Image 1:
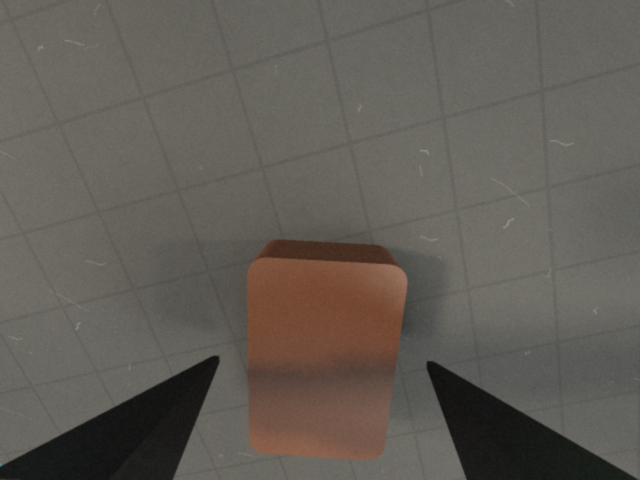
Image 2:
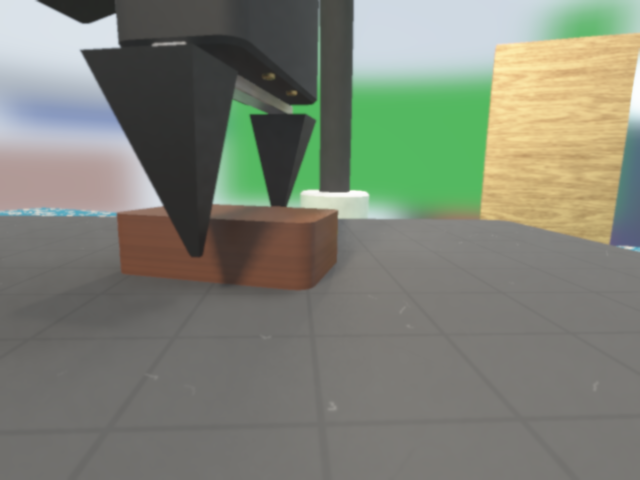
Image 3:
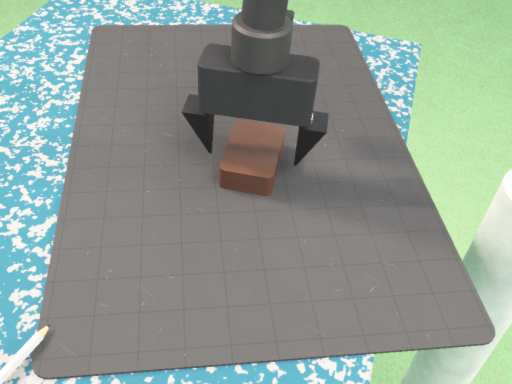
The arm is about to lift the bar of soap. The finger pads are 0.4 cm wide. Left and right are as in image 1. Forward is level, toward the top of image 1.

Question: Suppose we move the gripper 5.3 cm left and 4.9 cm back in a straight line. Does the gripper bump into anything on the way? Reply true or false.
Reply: true
